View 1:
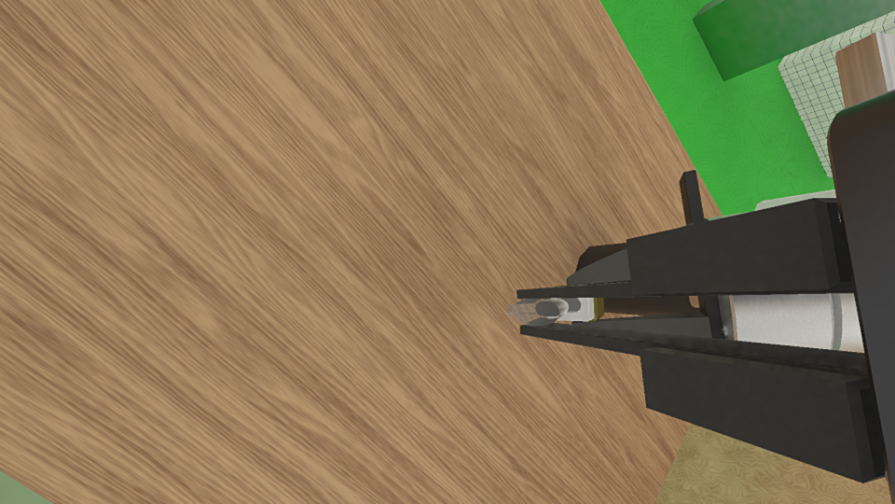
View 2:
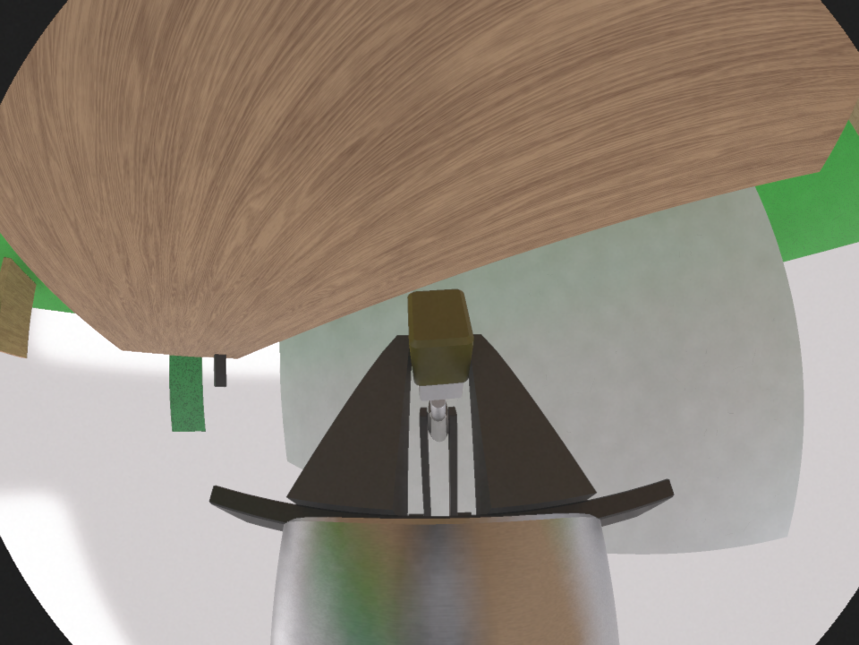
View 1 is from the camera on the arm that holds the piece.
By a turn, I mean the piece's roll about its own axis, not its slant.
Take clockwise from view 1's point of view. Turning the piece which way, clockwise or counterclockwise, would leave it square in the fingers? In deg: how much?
Counterclockwise, 4°

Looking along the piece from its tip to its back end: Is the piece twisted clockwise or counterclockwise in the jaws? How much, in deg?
Counterclockwise, 4°

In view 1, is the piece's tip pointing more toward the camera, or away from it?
Away
